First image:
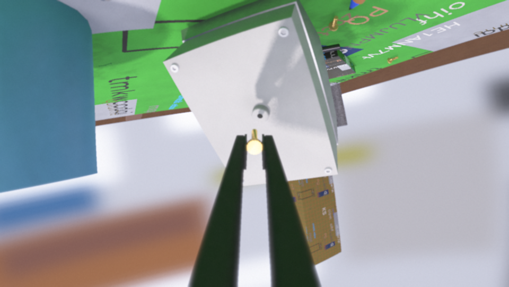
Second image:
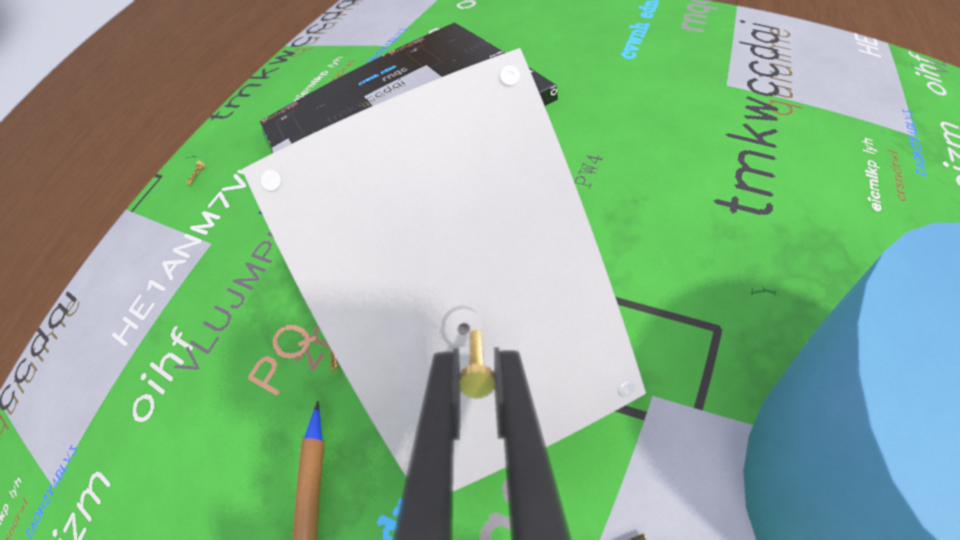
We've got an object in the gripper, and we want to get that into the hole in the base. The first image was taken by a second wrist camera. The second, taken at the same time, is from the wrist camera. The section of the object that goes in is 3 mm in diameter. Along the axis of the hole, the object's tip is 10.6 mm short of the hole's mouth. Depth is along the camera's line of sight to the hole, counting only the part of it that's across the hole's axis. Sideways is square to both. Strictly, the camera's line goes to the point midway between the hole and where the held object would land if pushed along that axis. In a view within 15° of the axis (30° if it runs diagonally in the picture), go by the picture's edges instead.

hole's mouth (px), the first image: [259, 116]
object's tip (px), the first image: [254, 131]
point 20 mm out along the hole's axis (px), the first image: [252, 140]
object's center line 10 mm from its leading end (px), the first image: [254, 139]
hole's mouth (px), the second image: [463, 328]
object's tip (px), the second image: [475, 334]
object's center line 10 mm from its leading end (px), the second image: [476, 361]
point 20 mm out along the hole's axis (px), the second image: [480, 358]
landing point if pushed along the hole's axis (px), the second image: [467, 320]
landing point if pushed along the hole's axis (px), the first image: [258, 119]
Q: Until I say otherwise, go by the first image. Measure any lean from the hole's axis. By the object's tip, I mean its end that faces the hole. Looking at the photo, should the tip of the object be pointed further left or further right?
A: It should be pointed further right.
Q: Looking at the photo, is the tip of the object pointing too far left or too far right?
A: It's pointing too far left.
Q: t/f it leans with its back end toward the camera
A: true
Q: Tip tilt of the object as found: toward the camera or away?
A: As found, the tip is tilted 17° away from the camera.
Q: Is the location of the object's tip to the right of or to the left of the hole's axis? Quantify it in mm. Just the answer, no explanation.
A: 0 mm
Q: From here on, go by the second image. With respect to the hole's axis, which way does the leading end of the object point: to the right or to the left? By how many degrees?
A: 16° right
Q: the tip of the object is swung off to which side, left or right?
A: right
